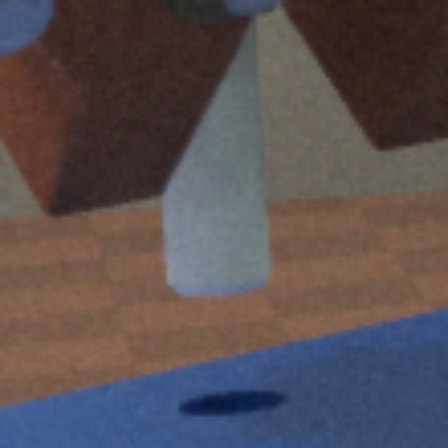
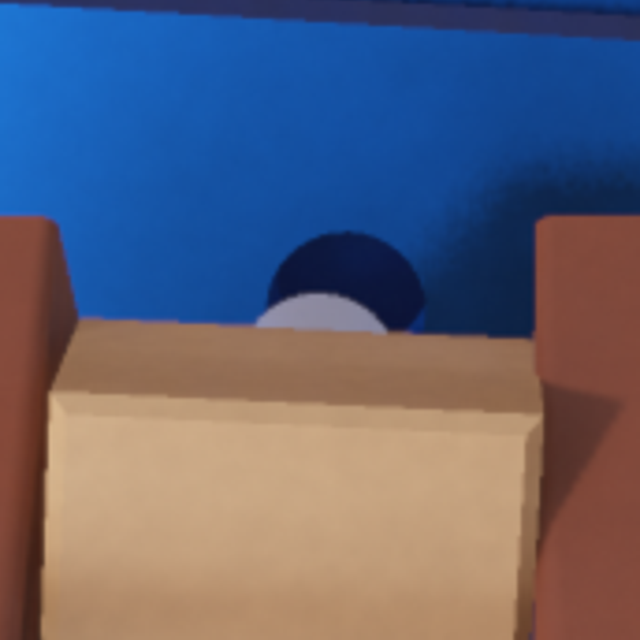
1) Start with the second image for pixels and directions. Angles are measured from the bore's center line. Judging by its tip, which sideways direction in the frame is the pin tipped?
Left
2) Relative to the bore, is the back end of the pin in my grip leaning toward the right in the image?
Yes
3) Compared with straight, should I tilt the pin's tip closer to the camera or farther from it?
Closer to the camera.
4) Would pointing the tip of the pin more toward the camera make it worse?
No
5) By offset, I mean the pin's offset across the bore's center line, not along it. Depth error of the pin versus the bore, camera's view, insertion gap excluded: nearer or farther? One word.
farther
